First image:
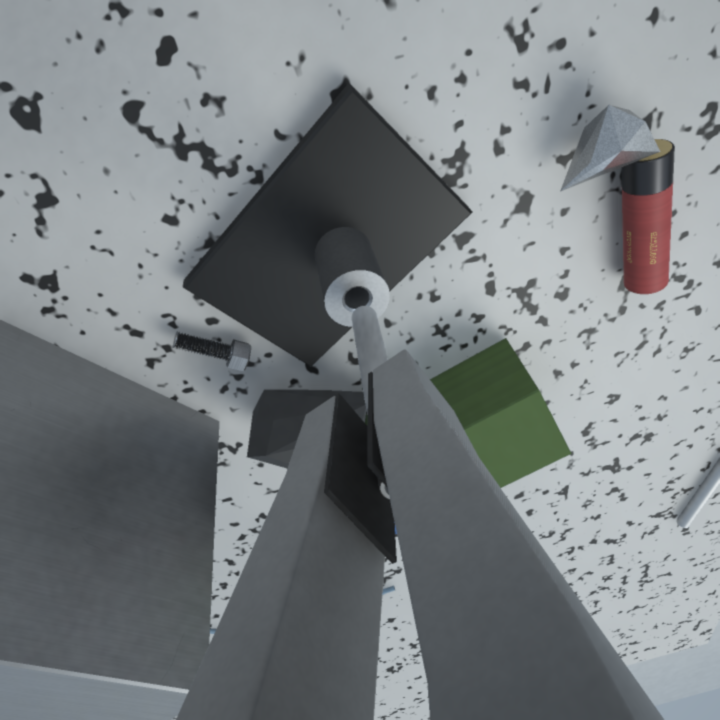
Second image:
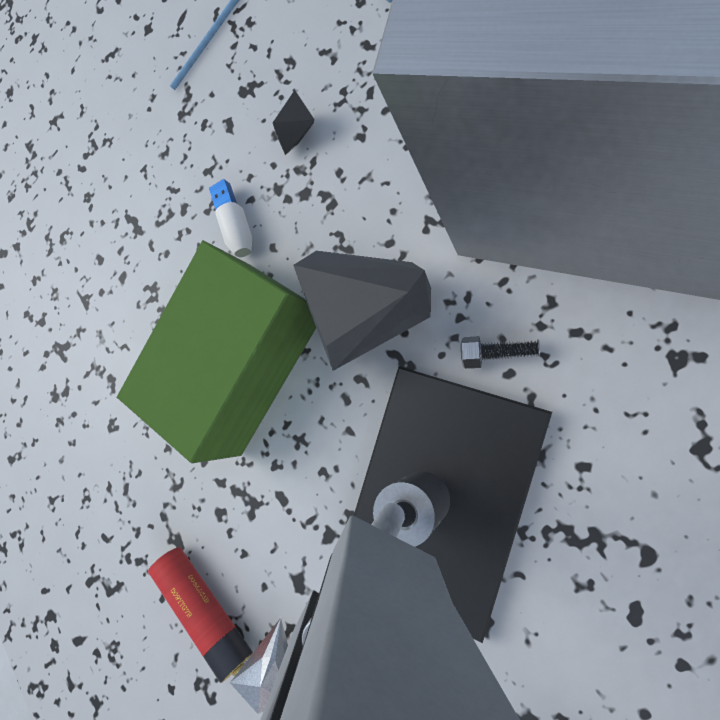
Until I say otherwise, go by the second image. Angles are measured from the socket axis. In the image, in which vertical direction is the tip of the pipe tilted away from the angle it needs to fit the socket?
Up
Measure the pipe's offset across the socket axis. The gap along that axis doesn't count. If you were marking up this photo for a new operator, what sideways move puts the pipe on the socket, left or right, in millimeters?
Right, 1.3 mm
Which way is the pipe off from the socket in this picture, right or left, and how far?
Left, 1.3 mm
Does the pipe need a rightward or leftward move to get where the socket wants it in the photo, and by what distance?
Rightward, 1.3 mm
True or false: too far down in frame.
False
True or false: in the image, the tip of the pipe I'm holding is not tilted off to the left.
False
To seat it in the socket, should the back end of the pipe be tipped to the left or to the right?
left
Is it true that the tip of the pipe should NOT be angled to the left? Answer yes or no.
yes
